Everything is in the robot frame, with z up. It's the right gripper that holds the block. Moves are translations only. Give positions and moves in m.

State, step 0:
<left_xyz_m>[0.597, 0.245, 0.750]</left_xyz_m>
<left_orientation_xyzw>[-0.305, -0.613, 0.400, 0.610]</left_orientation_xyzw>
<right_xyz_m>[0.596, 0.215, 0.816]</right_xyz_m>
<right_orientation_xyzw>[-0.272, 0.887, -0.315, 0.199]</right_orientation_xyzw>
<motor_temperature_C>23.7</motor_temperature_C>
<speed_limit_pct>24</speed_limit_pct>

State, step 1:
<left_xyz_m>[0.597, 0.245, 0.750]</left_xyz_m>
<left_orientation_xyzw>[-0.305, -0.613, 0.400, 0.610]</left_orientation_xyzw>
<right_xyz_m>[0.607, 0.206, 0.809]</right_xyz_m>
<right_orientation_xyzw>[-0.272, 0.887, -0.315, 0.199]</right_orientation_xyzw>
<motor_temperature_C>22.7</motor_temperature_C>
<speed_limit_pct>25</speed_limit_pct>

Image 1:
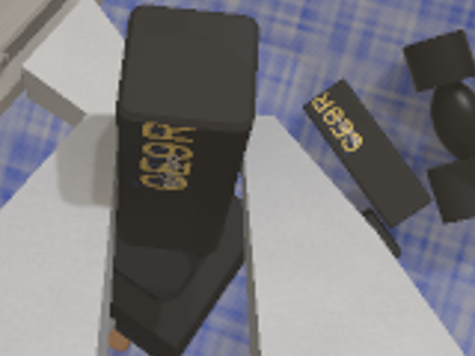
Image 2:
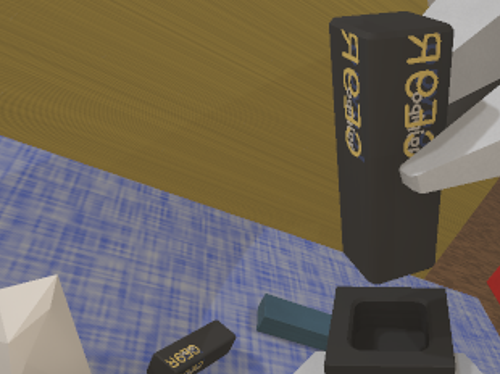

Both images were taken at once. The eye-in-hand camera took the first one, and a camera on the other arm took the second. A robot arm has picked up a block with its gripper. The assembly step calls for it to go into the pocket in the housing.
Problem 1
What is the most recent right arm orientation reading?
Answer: [-0.272, 0.887, -0.315, 0.199]
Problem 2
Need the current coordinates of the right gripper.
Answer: [0.607, 0.206, 0.809]
